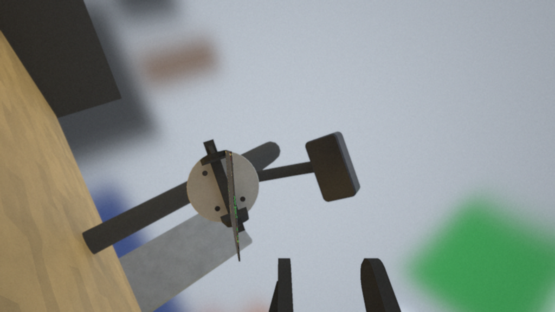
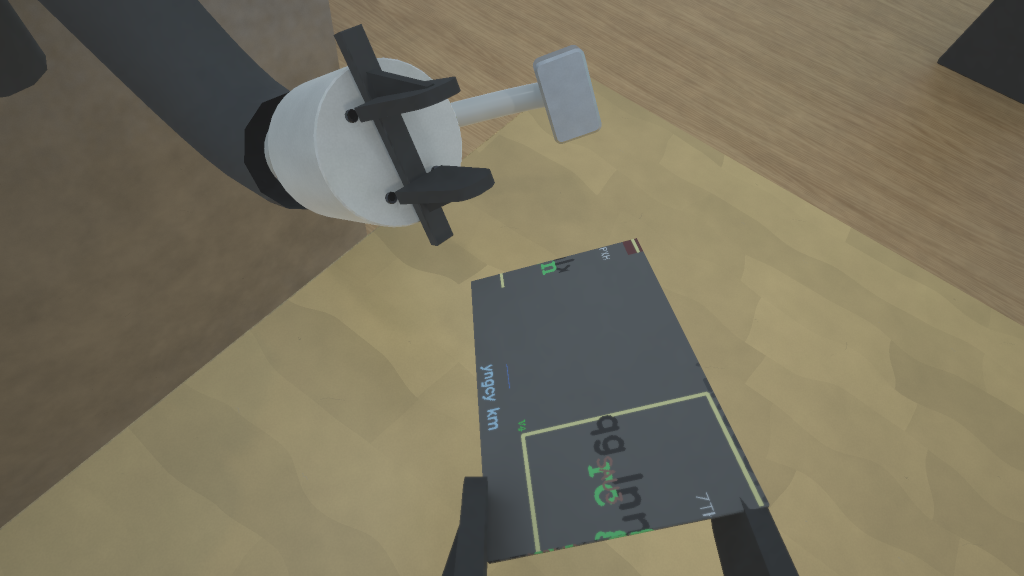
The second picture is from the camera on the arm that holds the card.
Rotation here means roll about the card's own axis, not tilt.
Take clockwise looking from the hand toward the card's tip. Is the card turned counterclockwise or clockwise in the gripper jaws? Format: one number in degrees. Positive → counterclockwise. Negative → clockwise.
15
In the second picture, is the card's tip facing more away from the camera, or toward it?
away
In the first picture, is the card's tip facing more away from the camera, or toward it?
toward
